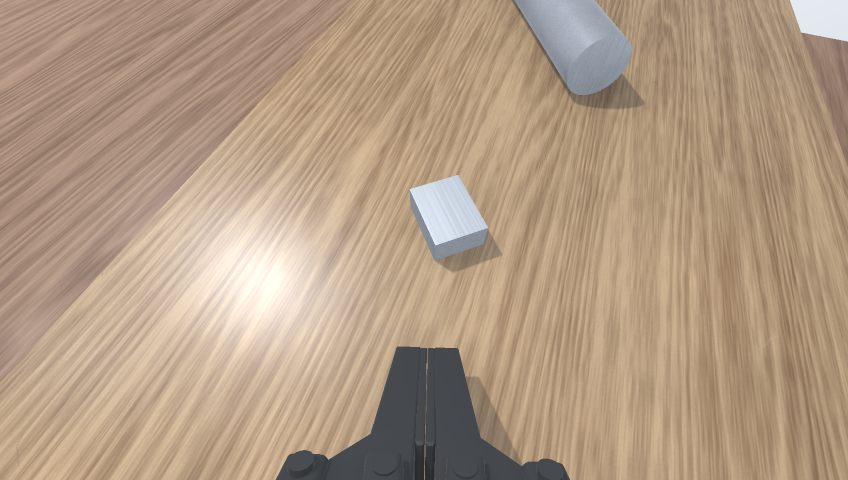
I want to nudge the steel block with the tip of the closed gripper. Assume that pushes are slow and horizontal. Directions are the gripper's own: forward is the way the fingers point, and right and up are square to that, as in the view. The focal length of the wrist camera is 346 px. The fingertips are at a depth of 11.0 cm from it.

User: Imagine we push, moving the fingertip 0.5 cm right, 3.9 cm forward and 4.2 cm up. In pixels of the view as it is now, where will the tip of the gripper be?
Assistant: (443, 221)

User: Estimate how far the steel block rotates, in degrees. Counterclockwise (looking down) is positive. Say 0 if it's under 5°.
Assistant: -14
